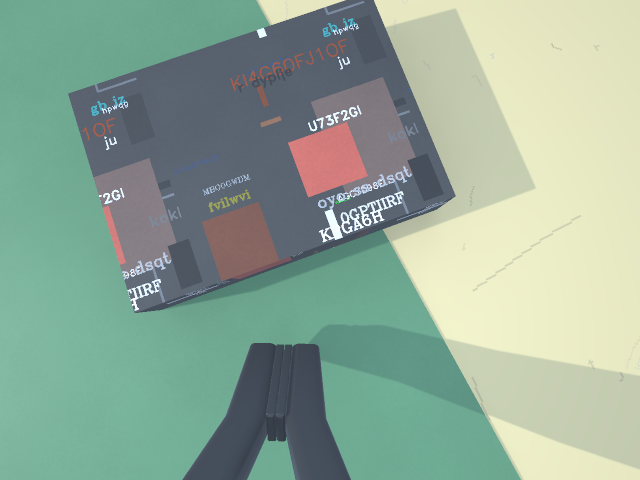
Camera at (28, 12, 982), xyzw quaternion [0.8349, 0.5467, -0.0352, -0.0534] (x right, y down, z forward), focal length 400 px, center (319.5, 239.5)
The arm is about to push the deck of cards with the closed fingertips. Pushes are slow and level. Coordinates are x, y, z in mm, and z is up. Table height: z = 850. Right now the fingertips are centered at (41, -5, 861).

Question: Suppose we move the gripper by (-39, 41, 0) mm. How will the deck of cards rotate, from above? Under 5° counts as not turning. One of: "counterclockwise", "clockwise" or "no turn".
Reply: counterclockwise

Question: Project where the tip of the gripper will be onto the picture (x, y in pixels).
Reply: (358, 182)

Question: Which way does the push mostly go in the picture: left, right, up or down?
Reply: up

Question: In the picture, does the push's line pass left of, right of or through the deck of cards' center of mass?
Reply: Right of it
